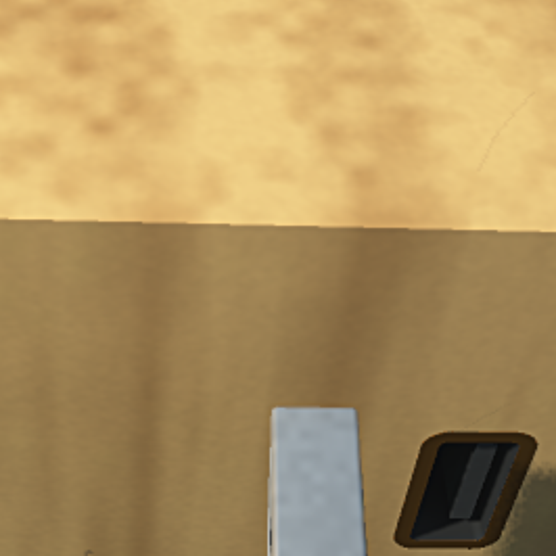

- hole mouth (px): (462, 493)
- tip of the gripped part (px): (310, 465)
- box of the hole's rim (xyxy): [408, 440, 521, 540]
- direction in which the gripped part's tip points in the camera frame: [0.02, -0.67, 0.74]
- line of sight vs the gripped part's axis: 59.6°
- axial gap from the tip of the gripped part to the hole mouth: 6.5 mm
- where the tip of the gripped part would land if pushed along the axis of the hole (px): (302, 365)
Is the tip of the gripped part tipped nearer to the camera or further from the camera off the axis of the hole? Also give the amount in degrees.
further, 0.4°
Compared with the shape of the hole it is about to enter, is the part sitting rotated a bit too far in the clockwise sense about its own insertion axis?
No
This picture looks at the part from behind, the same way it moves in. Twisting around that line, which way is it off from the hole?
Counterclockwise.
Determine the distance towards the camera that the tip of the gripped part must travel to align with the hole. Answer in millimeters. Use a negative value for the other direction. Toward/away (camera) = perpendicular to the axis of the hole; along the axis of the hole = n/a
-16.6
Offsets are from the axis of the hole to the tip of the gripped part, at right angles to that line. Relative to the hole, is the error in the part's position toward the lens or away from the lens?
Toward the lens
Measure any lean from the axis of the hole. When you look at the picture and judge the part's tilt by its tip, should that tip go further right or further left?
The tip should go further left.
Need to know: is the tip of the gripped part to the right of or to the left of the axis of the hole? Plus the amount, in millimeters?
left, 8.8 mm
